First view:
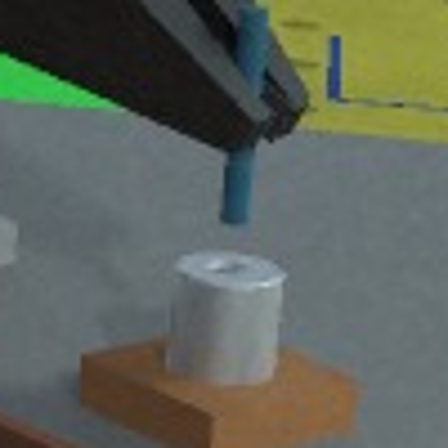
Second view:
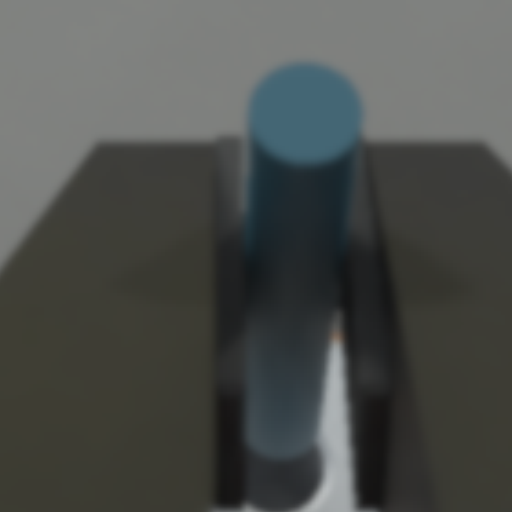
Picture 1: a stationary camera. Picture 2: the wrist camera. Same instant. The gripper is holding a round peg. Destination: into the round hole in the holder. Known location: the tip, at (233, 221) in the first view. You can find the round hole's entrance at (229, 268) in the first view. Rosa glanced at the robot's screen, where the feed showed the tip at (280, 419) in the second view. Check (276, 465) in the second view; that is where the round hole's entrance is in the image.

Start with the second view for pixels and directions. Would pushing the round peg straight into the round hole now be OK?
Yes. It's lined up and straight, so push it straight in.

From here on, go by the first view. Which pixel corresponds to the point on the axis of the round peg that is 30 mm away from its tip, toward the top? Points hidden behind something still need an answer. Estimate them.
(253, 19)

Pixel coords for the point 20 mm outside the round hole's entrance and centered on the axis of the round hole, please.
(242, 136)

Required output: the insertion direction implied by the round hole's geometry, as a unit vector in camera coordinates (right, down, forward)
[-0.05, 0.91, 0.40]

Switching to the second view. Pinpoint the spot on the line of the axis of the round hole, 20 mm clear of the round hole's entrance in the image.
(288, 318)

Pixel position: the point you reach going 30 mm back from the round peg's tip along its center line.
(304, 132)

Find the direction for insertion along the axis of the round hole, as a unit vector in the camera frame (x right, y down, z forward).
[0.00, 0.47, 0.88]

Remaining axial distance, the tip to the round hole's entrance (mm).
7 mm

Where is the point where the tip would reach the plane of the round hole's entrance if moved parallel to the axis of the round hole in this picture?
(276, 466)

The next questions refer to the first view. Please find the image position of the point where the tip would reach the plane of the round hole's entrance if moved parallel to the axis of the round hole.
(229, 268)

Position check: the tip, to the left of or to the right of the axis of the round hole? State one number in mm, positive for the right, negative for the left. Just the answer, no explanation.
0

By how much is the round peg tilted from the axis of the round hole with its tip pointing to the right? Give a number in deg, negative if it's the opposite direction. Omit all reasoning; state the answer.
0

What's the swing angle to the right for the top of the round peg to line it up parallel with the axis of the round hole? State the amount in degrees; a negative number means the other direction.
0
